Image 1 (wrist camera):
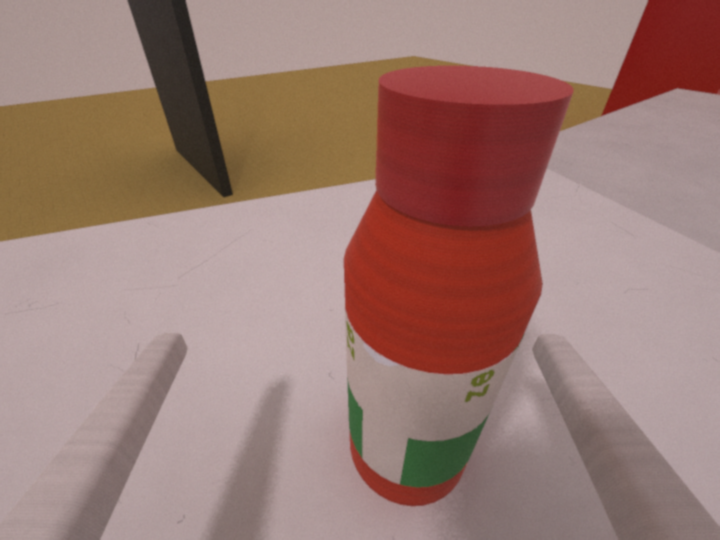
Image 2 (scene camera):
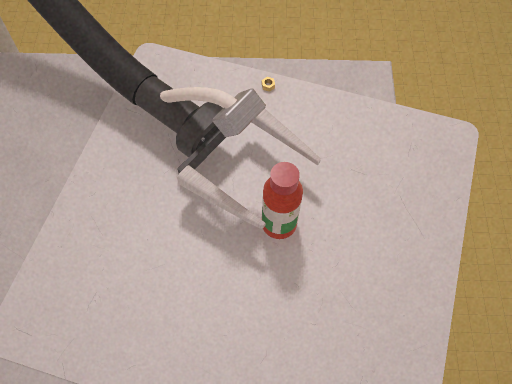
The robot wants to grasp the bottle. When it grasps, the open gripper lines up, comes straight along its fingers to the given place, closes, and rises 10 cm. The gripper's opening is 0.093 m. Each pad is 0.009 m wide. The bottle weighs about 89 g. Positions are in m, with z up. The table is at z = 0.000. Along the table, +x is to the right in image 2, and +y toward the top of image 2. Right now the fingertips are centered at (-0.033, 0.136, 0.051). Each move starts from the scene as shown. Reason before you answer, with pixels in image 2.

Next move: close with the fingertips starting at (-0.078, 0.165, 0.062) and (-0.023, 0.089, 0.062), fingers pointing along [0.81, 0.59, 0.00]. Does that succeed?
Open fingertips: (250, 164) and (304, 229)
Their height above the table: 0.062 m
Way in: clear.
The fingers overlap it by 0.017 m from their tips.
Width at the pads: 0.039 m
Once gripped, the pads press on it about 10° from head-on.
Weight: about 89 g
Center of mass: (281, 203)
The pads can hold that.
Answer: Yes.

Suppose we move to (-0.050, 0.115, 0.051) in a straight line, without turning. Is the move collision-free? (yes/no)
Path of the gripper's tip: (292, 193) to (276, 211)
Height above the table: 0.051 m to 0.051 m
Nothing is in the way.
Answer: yes

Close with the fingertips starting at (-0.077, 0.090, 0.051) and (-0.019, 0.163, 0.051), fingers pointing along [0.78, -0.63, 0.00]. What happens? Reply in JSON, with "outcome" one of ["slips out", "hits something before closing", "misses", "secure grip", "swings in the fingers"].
Open fingertips: (251, 232) and (304, 172)
Their height above the table: 0.051 m
Way in: clear.
The fingers overlap it by 0.017 m from their tips.
Width at the pads: 0.039 m
Once gripped, the pads press on it about 10° from head-on.
Weight: about 89 g
Center of mass: (281, 203)
The pads can hold that.
Answer: {"outcome": "secure grip"}
